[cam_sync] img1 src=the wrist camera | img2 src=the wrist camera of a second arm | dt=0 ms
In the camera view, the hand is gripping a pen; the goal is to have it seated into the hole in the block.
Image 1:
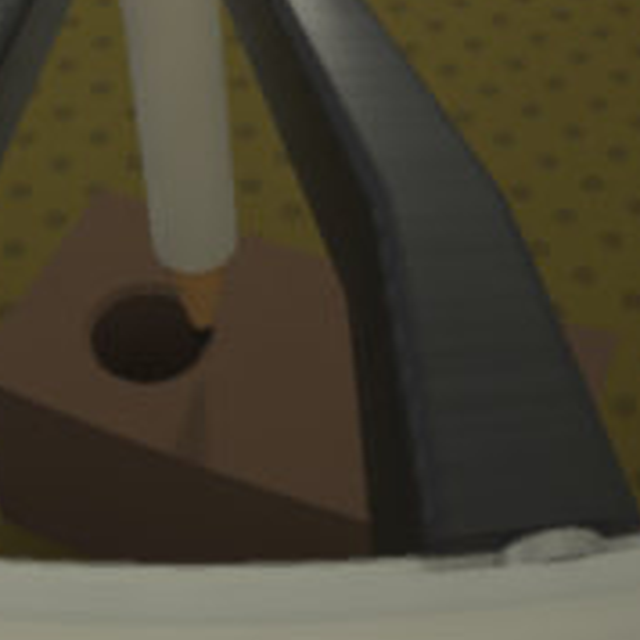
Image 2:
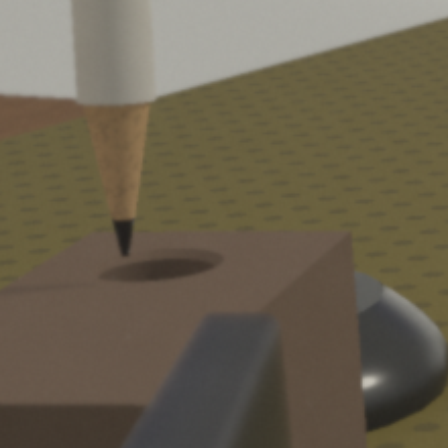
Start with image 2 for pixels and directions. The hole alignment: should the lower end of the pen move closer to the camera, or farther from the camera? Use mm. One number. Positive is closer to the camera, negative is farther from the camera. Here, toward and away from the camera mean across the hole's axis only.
-8
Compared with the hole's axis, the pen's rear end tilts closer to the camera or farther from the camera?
farther
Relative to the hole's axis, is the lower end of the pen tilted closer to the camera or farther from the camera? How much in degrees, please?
3.7° closer
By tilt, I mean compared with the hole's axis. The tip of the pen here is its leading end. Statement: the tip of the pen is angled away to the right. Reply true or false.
false
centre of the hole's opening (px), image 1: (147, 332)
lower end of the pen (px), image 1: (205, 343)
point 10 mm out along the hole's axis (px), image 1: (146, 290)
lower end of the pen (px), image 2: (125, 256)
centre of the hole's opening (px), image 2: (156, 264)
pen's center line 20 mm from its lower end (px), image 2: (117, 108)
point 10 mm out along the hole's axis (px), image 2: (149, 194)
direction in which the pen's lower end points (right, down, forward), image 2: [0.02, 0.99, 0.16]
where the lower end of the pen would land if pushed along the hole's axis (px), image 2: (127, 281)
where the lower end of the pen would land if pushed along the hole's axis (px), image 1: (205, 357)
